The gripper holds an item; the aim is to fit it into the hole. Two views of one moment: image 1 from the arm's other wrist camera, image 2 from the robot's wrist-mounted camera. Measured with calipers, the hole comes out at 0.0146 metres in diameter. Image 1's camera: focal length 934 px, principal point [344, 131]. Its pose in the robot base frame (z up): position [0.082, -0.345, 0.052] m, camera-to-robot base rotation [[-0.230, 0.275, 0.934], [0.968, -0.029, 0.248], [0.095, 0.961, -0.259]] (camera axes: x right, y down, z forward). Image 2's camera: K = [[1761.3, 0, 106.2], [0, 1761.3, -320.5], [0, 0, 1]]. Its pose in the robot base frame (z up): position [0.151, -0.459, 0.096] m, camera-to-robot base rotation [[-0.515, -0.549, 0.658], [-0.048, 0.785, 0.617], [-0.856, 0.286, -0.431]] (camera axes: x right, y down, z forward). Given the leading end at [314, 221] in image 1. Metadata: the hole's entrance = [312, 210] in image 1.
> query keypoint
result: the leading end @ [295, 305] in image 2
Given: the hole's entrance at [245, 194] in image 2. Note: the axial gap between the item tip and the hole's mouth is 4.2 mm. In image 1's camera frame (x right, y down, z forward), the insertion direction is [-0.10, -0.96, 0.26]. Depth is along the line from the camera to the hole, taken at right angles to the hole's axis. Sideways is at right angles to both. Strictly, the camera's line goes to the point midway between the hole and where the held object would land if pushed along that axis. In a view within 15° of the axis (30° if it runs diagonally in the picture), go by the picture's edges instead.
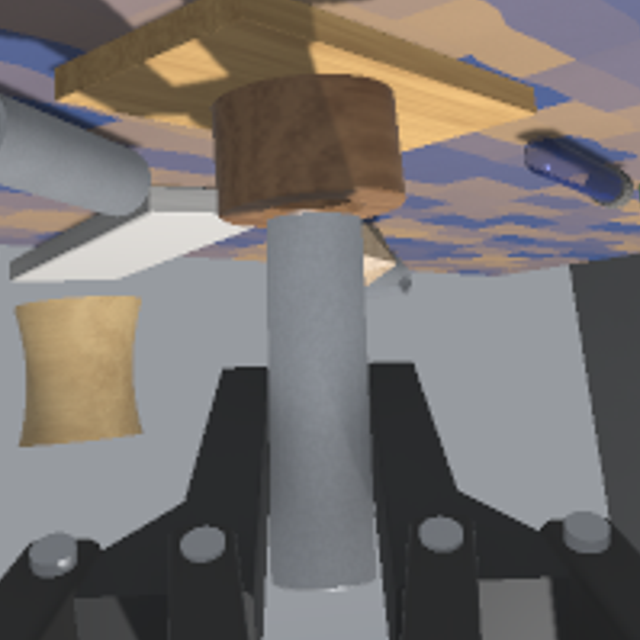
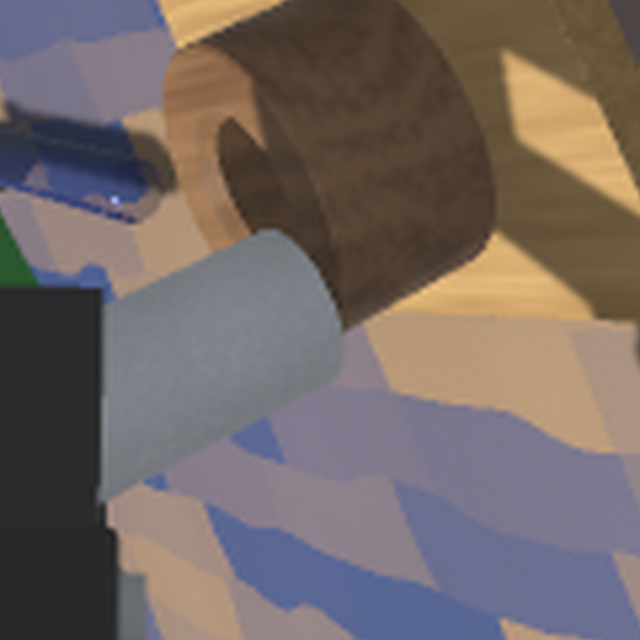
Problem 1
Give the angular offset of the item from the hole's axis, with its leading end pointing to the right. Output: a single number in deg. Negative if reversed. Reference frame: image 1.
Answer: +3

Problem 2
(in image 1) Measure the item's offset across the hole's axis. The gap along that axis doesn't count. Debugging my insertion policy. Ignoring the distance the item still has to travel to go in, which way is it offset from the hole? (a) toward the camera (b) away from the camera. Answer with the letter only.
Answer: a
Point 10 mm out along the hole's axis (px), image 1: [318, 271]
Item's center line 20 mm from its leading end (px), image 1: [317, 359]
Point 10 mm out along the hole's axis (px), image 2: [159, 237]
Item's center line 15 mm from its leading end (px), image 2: [157, 374]
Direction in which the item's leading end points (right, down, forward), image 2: [0.85, -0.24, 0.47]
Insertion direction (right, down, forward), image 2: [0.86, -0.29, 0.43]
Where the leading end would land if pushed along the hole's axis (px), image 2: [332, 285]
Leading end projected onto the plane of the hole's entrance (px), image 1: [311, 193]

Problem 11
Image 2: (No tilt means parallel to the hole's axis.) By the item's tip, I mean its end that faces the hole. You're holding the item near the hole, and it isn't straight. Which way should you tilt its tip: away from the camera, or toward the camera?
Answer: toward

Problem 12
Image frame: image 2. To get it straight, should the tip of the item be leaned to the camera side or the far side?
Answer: Lean it 3° to the camera side.
